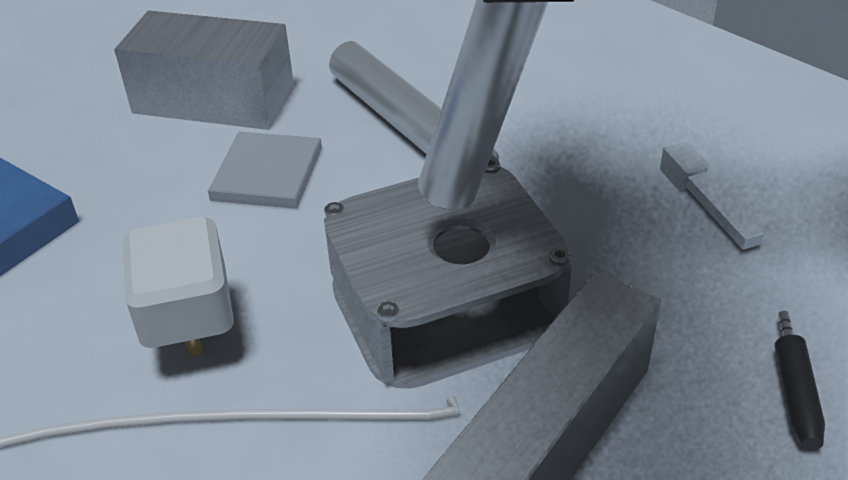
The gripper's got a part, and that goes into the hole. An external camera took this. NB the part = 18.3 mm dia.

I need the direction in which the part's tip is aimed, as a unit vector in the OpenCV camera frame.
[-0.24, 0.71, 0.66]
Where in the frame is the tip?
(444, 194)
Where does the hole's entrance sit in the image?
(461, 241)
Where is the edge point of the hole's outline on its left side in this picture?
(433, 241)
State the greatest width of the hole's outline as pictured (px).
57 px
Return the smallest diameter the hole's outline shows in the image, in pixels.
39 px
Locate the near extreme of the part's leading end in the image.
(445, 209)
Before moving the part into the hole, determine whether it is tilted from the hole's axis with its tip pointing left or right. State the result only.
Left
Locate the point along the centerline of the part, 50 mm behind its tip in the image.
(491, 60)
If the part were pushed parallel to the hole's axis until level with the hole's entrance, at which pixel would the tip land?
(445, 241)
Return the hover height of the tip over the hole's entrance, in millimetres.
19.9 mm
